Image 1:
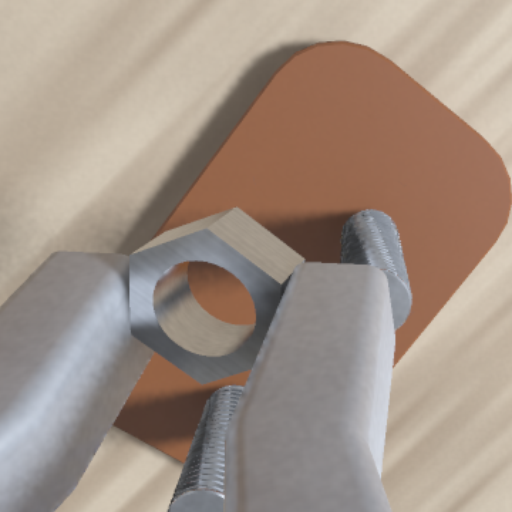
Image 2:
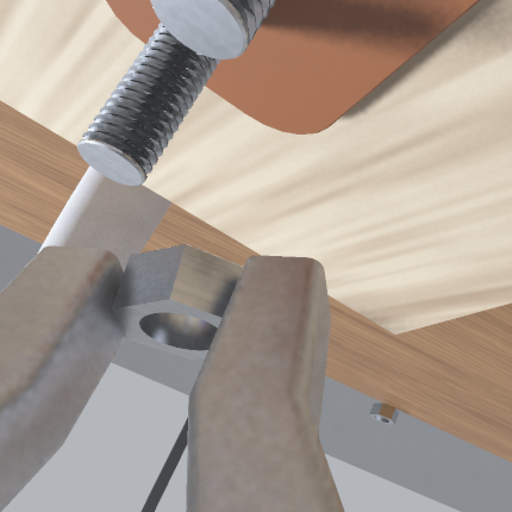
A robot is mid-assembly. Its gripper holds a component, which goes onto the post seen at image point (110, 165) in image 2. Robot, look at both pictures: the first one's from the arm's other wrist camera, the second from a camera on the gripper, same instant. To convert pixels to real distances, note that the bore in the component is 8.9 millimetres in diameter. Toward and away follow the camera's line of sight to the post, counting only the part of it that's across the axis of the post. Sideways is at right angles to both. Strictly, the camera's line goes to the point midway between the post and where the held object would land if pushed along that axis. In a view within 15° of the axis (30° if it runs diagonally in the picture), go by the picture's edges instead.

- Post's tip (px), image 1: (375, 303)
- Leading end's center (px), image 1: (234, 281)
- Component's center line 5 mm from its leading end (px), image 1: (212, 301)
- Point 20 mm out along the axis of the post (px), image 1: (381, 381)
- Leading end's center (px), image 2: (197, 278)
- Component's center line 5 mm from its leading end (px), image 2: (187, 317)
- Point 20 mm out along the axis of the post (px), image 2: (9, 319)
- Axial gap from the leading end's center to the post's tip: 8.0 mm
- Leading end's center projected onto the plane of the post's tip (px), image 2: (229, 220)
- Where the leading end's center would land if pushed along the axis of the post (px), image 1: (244, 257)
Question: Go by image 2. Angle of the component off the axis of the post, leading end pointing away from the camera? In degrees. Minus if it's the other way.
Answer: +11
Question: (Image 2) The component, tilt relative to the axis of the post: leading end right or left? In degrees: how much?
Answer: Left, 10°
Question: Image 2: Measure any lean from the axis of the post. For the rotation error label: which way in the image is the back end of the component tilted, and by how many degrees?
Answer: Right, 10°
